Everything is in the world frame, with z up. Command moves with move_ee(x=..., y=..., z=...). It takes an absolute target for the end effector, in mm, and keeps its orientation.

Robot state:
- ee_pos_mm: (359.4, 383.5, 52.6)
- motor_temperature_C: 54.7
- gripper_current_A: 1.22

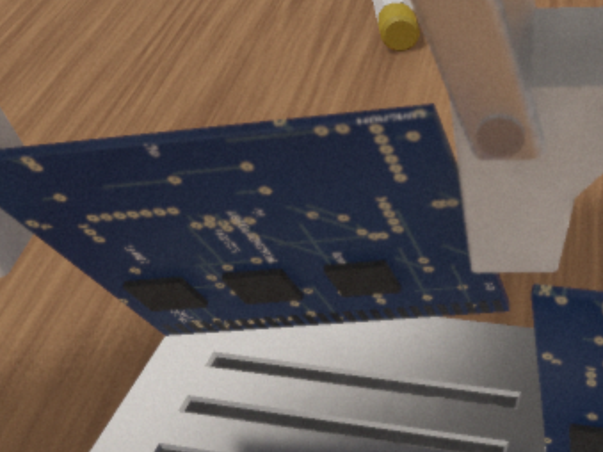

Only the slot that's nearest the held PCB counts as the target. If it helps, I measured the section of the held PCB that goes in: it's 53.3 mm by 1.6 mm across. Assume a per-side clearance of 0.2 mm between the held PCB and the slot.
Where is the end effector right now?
(359.4, 383.5, 52.6)
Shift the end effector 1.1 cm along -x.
move_ee(x=348.4, y=383.5, z=52.6)
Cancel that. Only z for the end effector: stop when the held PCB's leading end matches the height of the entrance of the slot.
move_ee(x=359.4, y=383.5, z=35.3)
